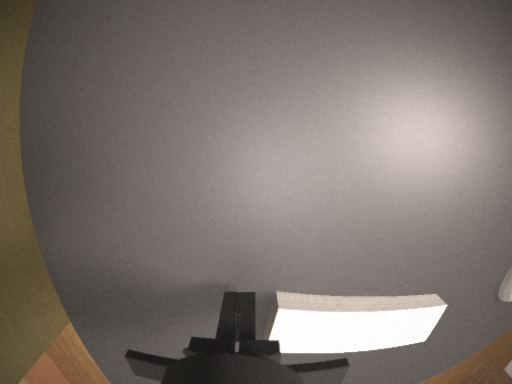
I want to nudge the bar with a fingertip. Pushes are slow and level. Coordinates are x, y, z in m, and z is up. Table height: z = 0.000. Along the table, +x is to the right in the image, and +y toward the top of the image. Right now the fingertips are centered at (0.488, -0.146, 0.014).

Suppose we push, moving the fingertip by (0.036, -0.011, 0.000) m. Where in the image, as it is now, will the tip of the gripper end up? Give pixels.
(295, 317)

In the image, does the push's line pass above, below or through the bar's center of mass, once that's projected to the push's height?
Through it

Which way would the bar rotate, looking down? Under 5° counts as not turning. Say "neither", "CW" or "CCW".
neither

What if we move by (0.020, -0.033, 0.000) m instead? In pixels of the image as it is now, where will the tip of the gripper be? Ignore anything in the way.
(269, 339)
